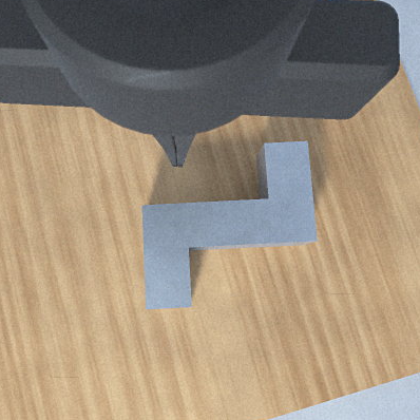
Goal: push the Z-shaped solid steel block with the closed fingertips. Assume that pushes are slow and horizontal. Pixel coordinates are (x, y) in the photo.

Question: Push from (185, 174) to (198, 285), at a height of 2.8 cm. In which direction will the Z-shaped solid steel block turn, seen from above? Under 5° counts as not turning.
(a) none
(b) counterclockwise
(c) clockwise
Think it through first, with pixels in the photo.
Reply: In the photo, it goes mostly down.
The center of mass is at (226, 225).
The push's line passes left of the center of mass.
Pushing down, left of the center of mass, turns it counterclockwise.
Answer: b
